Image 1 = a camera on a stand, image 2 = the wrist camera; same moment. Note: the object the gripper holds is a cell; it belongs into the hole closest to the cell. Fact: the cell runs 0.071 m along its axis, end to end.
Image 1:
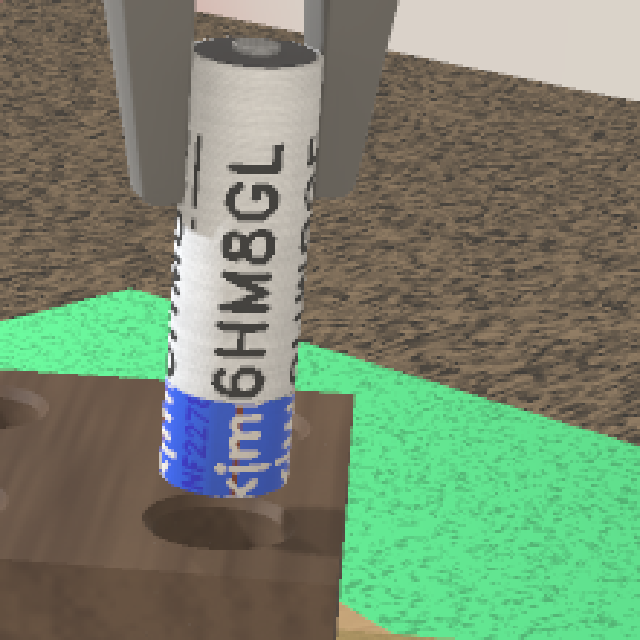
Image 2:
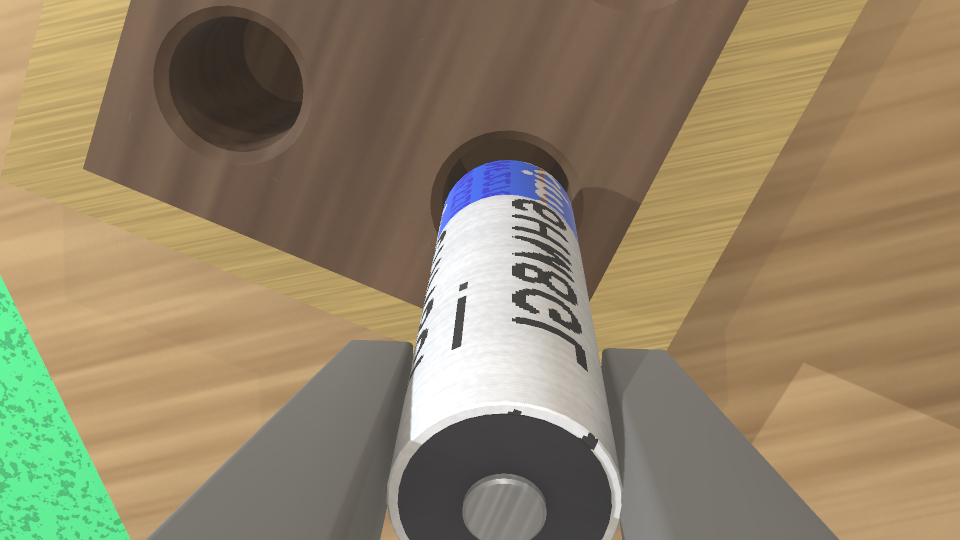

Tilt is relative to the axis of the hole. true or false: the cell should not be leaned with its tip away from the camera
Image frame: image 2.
false
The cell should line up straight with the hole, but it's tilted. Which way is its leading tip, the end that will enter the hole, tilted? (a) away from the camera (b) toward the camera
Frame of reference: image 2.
b
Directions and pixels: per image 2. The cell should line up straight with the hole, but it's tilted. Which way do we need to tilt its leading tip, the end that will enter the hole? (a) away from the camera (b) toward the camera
a
